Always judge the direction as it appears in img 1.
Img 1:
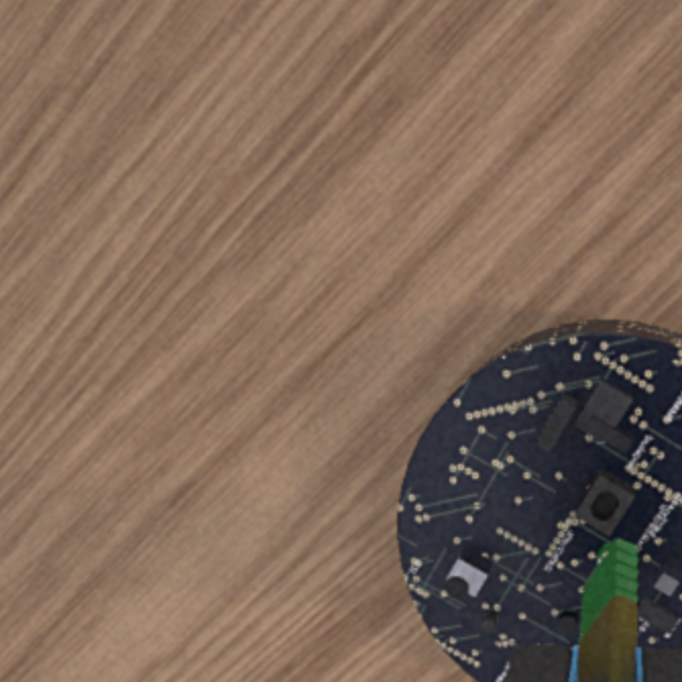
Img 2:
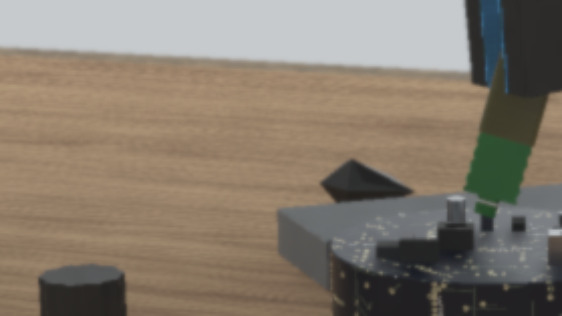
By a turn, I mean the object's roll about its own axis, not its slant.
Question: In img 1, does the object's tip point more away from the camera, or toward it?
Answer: Away
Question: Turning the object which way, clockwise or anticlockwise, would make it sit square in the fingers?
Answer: Anticlockwise
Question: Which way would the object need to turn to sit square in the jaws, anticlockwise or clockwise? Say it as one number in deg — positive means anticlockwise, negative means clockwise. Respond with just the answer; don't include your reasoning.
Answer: 26
